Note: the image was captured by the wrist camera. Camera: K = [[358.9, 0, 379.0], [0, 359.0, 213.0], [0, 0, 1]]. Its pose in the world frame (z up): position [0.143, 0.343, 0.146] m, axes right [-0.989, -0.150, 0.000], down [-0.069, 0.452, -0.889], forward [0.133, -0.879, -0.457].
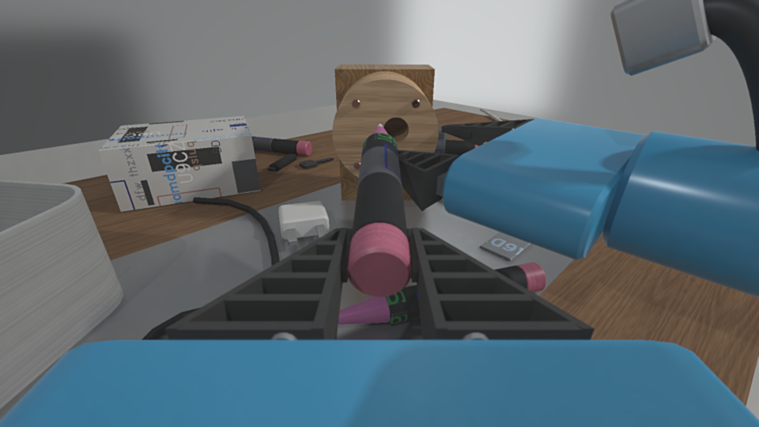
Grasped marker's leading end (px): [380, 125]
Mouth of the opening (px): [396, 130]
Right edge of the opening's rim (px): [408, 130]
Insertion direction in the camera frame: [0.00, -0.46, 0.89]
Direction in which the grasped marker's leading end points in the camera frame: [0.00, -0.51, 0.86]
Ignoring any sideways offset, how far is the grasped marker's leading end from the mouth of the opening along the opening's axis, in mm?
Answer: Unclear from nearly end-on: about 23 to 51 mm. A look from the side would settle it.
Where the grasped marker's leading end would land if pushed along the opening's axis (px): [379, 112]
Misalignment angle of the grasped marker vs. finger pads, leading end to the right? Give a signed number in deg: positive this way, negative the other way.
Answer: 0
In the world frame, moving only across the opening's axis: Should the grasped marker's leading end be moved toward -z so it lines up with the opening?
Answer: Yes
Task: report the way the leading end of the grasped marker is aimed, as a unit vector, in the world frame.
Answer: [0.15, -0.99, 0.06]
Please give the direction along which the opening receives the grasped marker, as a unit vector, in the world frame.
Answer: [0.15, -0.99, 0.00]
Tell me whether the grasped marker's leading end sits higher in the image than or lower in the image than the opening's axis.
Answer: Higher
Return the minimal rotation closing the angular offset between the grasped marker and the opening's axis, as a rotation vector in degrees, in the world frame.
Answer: [3, 0, 0]
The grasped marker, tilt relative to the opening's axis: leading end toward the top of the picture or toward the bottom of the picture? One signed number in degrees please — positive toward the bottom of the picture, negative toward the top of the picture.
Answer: -3
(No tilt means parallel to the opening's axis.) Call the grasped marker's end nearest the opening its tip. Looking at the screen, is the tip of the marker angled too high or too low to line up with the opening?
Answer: Too high
